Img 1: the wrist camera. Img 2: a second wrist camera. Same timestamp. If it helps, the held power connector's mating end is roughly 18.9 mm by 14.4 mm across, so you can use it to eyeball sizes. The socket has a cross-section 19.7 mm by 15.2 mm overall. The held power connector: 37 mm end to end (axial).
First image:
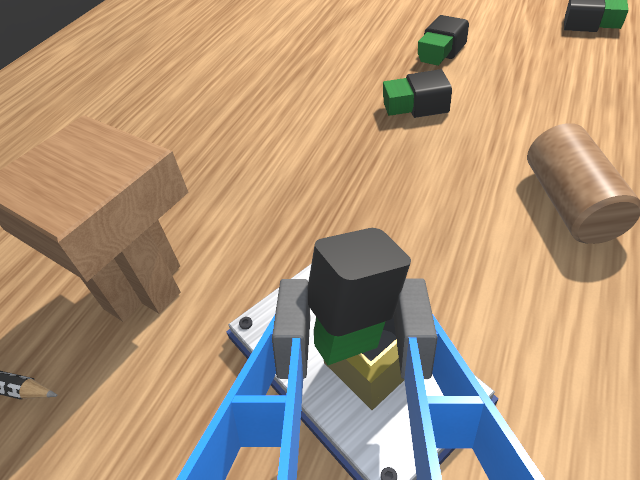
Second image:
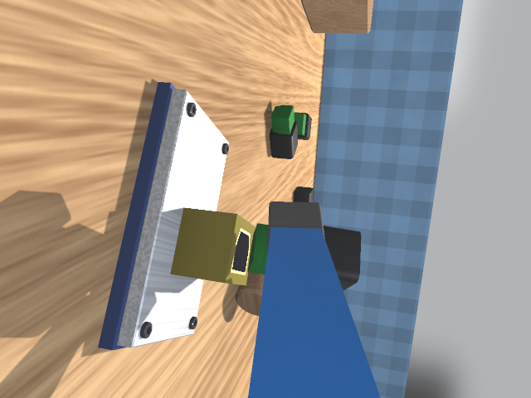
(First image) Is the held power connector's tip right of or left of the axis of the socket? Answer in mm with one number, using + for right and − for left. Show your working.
Leading end at (341, 340), socket at (375, 329)
Gap along the axis ≈ 7.7 mm
Pushed straight in, it lands at (342, 352)
Its miss has a component of 34.2 px left
Scale that way ≈ 2.92 px/mm
Offset = 34.2 / 2.92 = 11.7 mm
Final answer: -11.7
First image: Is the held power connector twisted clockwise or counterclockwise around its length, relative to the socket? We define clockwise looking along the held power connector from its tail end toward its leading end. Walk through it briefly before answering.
Across its leading end, its midline runs from (316, 349) to (365, 332)
Matched to the socket, that would run from (319, 353) to (361, 329)
So it's rolled about 12° clockwise
Final answer: Clockwise
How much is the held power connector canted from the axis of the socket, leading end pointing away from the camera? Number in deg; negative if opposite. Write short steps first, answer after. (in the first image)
Leading end at (341, 340)
30 mm back along its center line: (358, 270)
If it were straight, that would be at (334, 286)
The difference has a component of 17.3 px away from the camera
At about 2.78 px/mm, that's 17.3 / 2.78 = 6.2 mm
Its tail end leans asin(6.2 / 30) = 12° that way, so its leading end points toward the camera
Final answer: -12
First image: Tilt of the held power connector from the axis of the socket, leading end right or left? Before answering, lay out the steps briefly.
Leading end at (341, 340)
30 mm back along its center line: (358, 270)
If it were straight, that would be at (334, 286)
The difference has a component of 24.2 px right
At about 3.49 px/mm, that's 24.2 / 3.49 = 6.9 mm
Its tail end leans asin(6.9 / 30) = 13° that way, so its leading end points left
Final answer: Left
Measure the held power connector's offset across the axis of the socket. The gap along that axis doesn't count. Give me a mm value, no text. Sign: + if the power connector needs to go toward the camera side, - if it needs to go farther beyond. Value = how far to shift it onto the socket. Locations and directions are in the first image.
-8.2
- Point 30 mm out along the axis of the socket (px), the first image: (374, 277)
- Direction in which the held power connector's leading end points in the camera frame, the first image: [-0.15, 0.80, 0.58]
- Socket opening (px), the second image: (242, 252)
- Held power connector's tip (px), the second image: (252, 247)
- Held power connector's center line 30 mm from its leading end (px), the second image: (331, 259)
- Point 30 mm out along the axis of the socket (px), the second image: (315, 262)
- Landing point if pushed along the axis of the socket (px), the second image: (232, 244)
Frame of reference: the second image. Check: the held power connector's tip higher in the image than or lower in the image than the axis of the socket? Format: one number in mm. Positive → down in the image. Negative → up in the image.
-2.5
